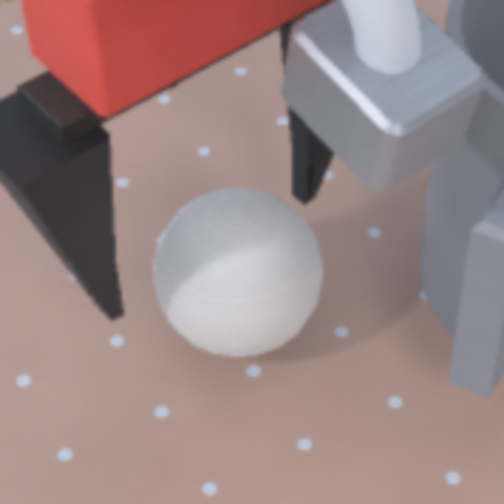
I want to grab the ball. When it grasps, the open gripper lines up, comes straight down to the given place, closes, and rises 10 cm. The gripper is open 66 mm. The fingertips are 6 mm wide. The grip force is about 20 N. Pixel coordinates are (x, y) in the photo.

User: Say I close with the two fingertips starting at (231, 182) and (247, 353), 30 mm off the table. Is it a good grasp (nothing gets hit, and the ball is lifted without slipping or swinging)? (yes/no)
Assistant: yes
